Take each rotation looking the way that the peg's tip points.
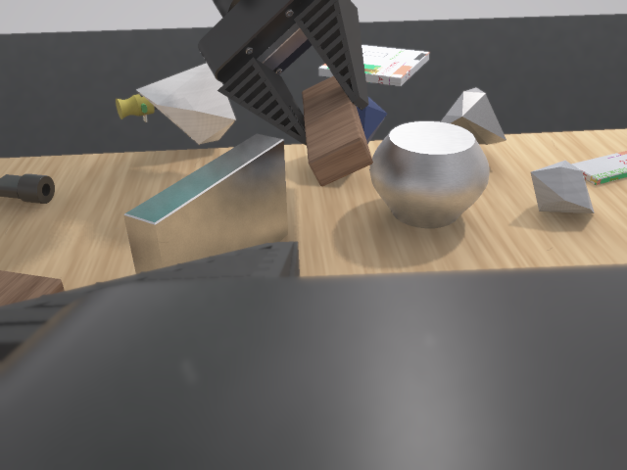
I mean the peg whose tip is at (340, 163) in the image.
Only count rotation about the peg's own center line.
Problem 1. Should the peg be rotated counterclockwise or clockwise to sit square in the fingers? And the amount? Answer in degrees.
clockwise, 15°
